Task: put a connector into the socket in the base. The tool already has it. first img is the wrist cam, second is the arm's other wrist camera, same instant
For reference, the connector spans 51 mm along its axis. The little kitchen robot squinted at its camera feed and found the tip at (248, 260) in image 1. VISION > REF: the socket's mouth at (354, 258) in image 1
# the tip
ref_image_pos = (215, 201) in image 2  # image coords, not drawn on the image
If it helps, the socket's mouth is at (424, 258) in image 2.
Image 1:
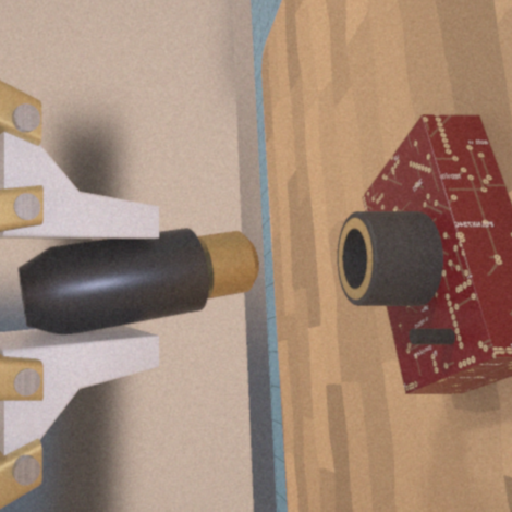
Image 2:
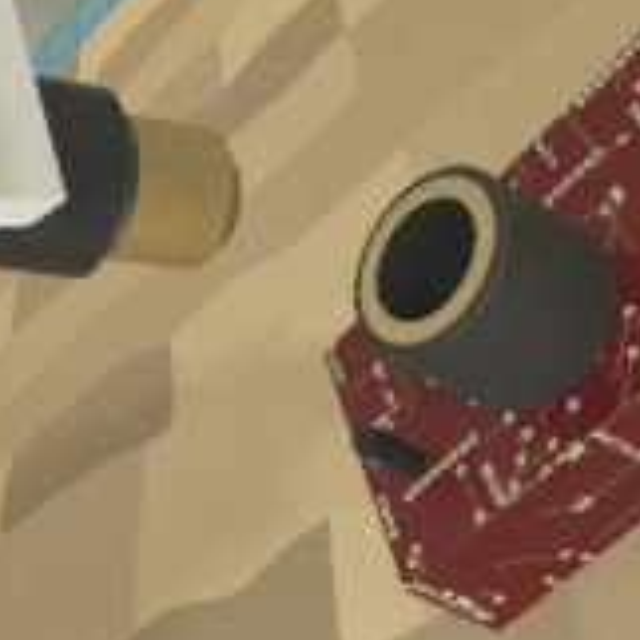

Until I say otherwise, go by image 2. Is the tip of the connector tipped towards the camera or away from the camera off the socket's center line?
away

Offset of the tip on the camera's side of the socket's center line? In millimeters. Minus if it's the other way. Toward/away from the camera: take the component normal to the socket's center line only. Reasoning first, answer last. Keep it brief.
Image 2: tip at (215, 201), socket at (424, 258)
Image 1: tip at (248, 260), socket at (354, 258)
Let g be the gap along the axis, d the offset away from image 2's camera, and s the offset downward in image 2
s ≈ 4.7 mm
In image 2 it looks 19.6 mm out along the axis: 0.81 g + 0.59 d - 0.01 s = 19.6
In image 1 it looks 0.3 mm across the axis (down is positive): 0.77 d + 0.63 s = 0.3
Solving: g = 26.8 mm, d = -3.5 mm
Answer: +3.5

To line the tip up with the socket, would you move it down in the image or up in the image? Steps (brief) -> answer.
Tip at (215, 201), socket at (424, 258)
Gap along the axis ≈ 26.9 mm
Pushed straight in, it lands at (421, 306)
Its miss has a component of 43.4 px down in the image
Scale that way ≈ 9.32 px/mm
Offset = 43.4 / 9.32 = 4.7 mm
Answer: up

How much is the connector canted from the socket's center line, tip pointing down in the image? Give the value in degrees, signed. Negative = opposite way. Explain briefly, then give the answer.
Tip at (215, 201)
10 mm back along its center line: (125, 187)
If it were straight, that would be at (133, 158)
The difference has a component of 29.1 px down in the image
At about 10.17 px/mm, that's 29.1 / 10.17 = 2.9 mm
Its tail end leans asin(2.9 / 10) = 17° that way, so its tip points up in the image
Answer: -17
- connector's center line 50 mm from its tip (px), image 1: (28, 295)
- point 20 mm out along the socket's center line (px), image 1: (271, 258)
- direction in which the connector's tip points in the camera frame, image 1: [0.95, -0.14, 0.26]
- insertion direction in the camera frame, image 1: [1.00, 0.00, 0.01]
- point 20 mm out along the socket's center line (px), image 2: (277, 181)
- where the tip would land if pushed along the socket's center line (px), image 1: (364, 260)

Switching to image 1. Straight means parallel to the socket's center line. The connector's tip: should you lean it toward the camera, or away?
toward

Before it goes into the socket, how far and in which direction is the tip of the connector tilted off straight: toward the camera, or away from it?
15° away from the camera
